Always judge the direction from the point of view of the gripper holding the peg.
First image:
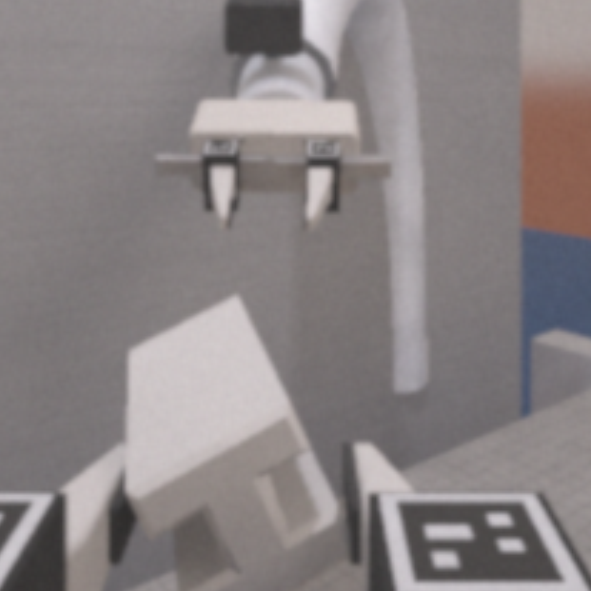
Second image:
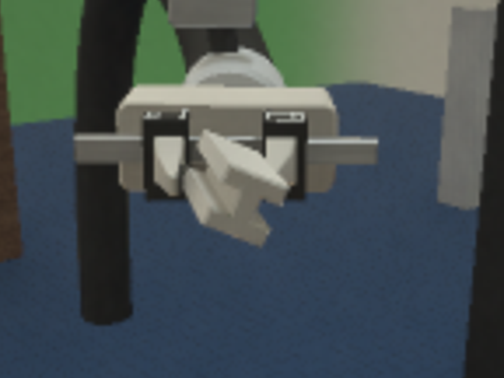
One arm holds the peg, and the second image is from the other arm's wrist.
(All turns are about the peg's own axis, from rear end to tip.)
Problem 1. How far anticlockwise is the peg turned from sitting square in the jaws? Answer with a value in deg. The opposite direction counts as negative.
25
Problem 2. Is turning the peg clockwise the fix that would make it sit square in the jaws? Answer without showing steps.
Yes
